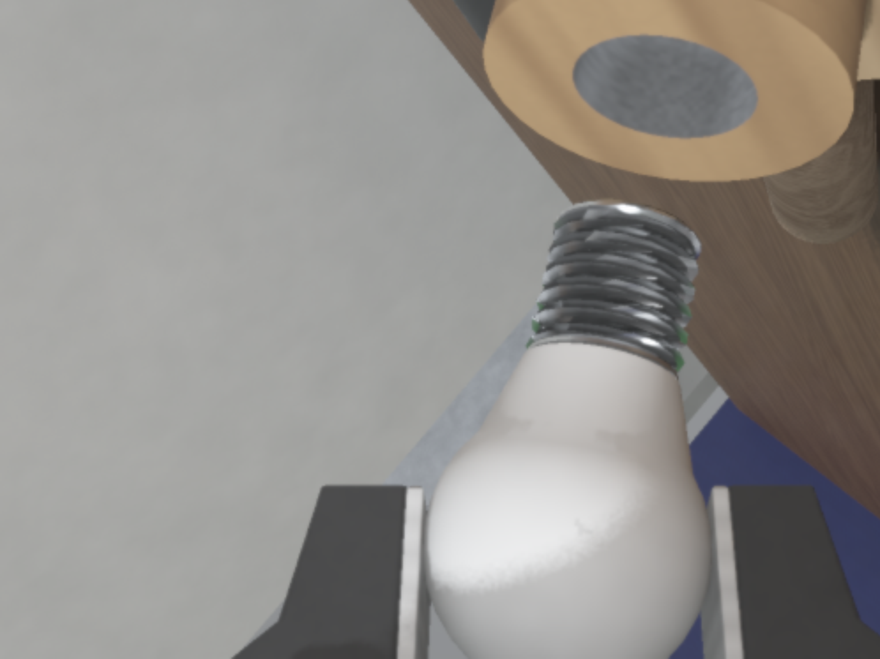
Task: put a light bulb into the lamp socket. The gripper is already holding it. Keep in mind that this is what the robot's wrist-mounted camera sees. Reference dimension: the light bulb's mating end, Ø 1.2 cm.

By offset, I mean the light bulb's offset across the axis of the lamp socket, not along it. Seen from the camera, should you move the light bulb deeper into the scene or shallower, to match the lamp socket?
Shallower

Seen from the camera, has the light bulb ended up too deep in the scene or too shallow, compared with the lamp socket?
Too deep

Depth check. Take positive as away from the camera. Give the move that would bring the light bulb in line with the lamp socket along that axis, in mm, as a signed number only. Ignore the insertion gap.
-17.3
